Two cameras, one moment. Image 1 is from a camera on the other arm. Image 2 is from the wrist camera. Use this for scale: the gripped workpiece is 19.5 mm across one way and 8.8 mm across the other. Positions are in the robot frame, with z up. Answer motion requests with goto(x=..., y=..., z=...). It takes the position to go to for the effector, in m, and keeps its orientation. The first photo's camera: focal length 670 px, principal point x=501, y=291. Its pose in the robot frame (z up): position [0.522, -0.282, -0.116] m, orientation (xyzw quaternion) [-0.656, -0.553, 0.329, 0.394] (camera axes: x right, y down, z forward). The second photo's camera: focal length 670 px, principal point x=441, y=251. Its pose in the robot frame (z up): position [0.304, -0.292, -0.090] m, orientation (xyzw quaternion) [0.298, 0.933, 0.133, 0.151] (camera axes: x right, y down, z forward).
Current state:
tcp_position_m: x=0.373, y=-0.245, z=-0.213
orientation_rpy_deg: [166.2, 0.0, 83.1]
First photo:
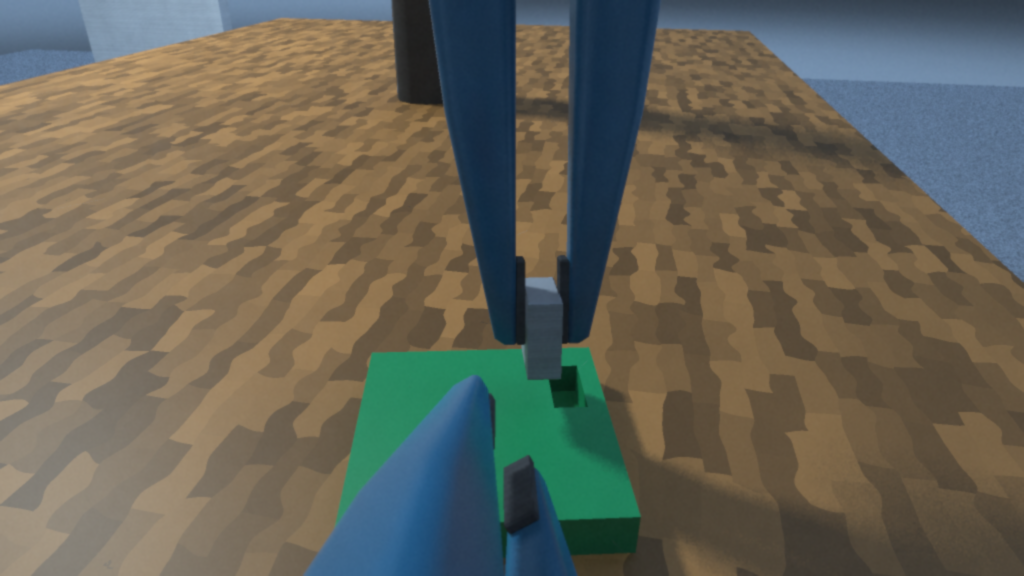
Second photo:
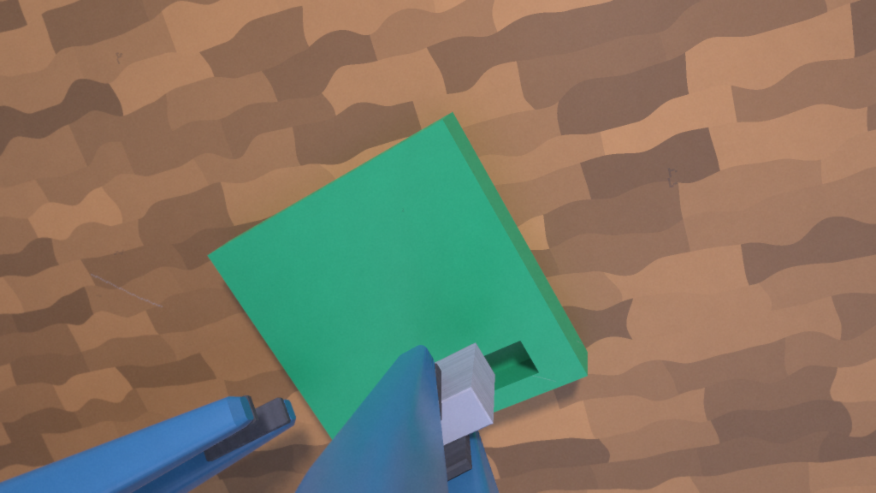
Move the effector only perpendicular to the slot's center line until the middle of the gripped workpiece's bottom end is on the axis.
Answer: goto(x=0.369, y=-0.236, z=-0.213)
